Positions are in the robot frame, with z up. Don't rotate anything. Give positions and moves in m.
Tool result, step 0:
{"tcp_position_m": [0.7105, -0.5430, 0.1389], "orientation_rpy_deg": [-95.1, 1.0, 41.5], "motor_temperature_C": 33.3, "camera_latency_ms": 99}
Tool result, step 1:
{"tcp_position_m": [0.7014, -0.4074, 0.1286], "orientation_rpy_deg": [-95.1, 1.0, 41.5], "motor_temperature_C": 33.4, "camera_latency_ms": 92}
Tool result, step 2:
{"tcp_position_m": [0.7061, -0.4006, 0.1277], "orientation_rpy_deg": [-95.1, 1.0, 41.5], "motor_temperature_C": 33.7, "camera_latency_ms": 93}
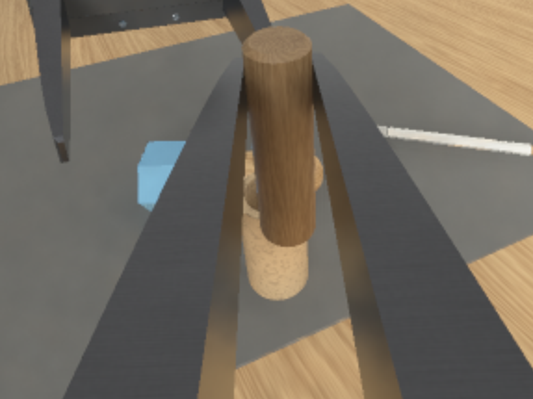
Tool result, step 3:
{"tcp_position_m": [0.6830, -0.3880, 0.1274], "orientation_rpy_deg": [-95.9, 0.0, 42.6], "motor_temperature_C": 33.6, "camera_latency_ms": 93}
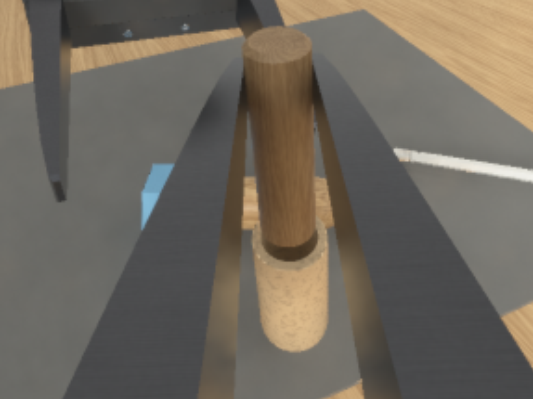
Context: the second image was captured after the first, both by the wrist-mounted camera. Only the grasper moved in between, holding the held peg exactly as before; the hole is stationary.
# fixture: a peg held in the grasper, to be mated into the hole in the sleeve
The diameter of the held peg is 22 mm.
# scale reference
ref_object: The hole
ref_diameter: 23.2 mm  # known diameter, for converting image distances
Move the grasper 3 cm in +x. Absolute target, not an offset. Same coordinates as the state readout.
[0.7130, -0.3880, 0.1274]
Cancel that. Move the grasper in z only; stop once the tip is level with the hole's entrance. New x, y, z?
[0.6830, -0.3880, 0.1212]
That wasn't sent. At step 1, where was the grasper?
[0.7014, -0.4074, 0.1286]
